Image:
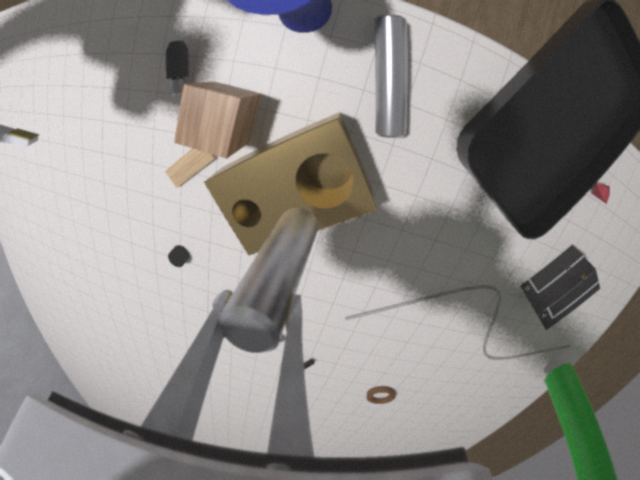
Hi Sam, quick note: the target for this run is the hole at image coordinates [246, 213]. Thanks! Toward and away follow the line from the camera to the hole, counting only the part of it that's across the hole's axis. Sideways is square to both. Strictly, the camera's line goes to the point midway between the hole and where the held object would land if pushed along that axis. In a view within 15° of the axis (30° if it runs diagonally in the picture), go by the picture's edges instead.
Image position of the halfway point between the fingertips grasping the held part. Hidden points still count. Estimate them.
x=262, y=300
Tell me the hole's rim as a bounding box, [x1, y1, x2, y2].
[231, 199, 261, 227]
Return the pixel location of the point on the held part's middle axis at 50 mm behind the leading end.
x=274, y=276
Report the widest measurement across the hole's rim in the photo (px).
31 px
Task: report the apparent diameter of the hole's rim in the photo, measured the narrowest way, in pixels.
26 px
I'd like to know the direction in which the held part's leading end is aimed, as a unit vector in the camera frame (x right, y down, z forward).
[0.15, -0.47, 0.87]
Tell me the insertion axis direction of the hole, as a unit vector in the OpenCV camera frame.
[0.09, -0.51, 0.86]
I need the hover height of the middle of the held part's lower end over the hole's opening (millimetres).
37.4 mm
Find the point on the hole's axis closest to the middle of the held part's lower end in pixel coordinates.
x=227, y=240
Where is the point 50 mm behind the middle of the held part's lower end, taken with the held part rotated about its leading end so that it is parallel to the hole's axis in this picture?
x=280, y=280
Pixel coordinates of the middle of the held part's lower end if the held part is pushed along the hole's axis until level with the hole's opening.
x=308, y=198
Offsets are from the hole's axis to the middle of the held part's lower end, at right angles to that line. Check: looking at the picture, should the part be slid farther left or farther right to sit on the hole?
Farther left
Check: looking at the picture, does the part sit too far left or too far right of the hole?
Too far right
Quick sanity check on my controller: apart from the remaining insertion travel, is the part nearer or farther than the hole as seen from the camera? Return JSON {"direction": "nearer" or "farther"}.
{"direction": "nearer"}
